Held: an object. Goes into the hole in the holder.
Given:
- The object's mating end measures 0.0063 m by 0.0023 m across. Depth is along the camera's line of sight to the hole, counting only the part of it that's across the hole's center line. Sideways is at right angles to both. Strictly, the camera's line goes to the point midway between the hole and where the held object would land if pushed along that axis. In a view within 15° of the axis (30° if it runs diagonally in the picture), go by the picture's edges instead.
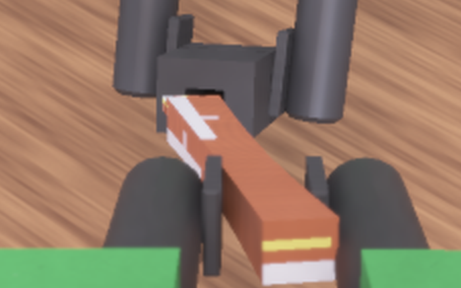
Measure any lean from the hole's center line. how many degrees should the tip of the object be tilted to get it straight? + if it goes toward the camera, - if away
+20.0°

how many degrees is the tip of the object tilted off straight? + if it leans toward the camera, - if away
-20.0°

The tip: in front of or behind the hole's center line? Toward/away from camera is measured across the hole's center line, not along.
Behind

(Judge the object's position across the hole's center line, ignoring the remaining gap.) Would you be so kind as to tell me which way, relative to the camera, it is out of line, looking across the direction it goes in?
Away from the camera

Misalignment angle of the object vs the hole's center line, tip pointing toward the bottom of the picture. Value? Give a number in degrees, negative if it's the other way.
-14.2

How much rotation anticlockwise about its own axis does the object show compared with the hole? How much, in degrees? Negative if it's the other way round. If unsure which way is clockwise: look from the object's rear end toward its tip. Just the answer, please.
+1.1
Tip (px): (179, 101)
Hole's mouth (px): (204, 98)
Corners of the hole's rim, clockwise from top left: (185, 87), (224, 90), (224, 108), (185, 105)
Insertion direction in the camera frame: [0.21, -0.23, 0.95]
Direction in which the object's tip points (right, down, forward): [-0.21, -0.26, 0.94]
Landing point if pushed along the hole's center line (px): (186, 97)
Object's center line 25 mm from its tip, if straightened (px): (136, 126)
